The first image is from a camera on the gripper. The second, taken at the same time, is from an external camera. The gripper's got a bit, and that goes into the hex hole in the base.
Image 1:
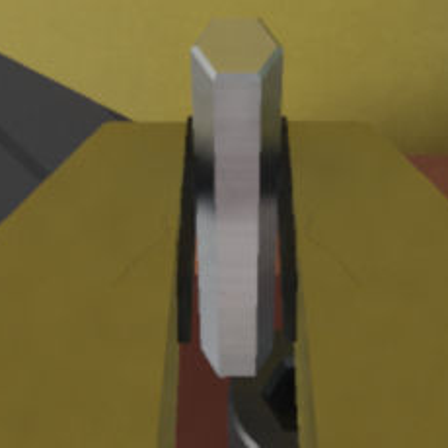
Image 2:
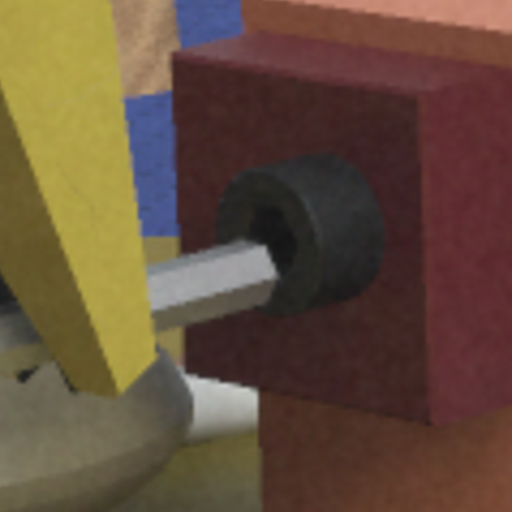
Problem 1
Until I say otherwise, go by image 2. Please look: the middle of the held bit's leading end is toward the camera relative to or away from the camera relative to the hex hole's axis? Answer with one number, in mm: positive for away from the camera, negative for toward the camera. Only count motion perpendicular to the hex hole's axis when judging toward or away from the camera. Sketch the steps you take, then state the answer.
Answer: Image 2: leading end at (256, 271), hex hole at (266, 243)
Image 1: leading end at (237, 349), hex hole at (306, 393)
Let g be the gap along the axis, d the offset away from image 2's camera, and s the offset downward in image 2
s ≈ 2.1 mm
In image 2 it looks 1.4 mm out along the axis: 0.72 g + 0.69 d = 1.4
In image 1 it looks -5.9 mm across the axis (right is positive): 0.91 d - 0.4 s = -5.9
Solving: g = 7.3 mm, d = -5.6 mm
Answer: -5.6

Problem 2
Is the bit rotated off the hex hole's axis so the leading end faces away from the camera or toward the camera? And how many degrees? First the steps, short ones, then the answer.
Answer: Leading end at (256, 271)
20 mm back along its center line: (88, 316)
If it were straight, that would be at (88, 316)
The difference has a component of 0.0 px away from the camera
At about 7.99 px/mm, that's 0.0 / 7.99 = 0.0 mm
Its rear end leans asin(0.0 / 20) = 0° that way
Answer: 0°
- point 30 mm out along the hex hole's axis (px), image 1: (321, 197)
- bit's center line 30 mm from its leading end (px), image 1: (237, 133)
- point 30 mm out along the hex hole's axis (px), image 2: (15, 309)
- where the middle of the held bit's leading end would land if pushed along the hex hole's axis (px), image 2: (314, 255)
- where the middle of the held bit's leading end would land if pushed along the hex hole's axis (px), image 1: (237, 390)
